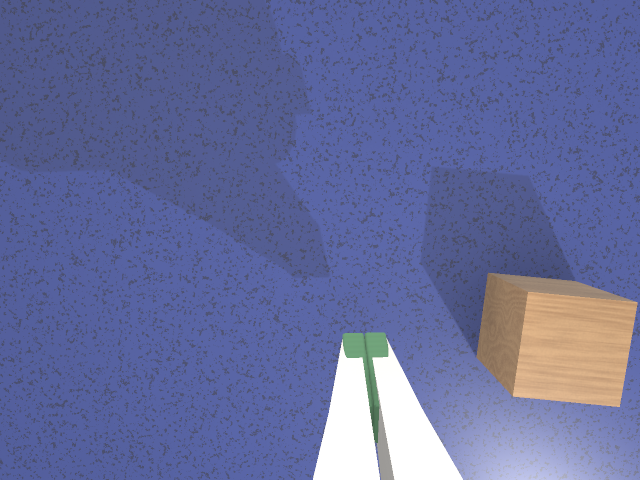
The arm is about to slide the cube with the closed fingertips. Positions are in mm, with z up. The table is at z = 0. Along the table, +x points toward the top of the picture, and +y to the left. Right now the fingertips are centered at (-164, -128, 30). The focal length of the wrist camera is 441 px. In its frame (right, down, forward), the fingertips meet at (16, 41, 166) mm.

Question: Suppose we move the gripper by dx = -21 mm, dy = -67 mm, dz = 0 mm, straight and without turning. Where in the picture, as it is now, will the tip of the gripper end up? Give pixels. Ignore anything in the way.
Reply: (540, 404)

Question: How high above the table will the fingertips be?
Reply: 30 mm

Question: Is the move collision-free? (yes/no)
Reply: no

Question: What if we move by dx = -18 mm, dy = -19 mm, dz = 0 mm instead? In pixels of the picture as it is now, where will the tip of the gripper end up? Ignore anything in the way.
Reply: (414, 396)

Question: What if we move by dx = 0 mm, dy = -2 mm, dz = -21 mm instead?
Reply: (364, 332)
